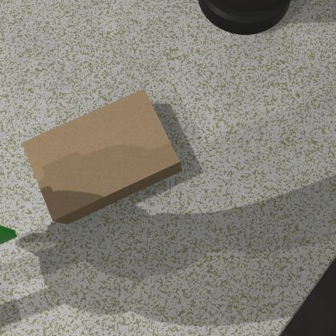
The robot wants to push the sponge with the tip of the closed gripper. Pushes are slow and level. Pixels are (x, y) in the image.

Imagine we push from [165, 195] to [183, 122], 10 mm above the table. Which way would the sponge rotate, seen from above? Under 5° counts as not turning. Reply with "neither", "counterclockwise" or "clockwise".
counterclockwise
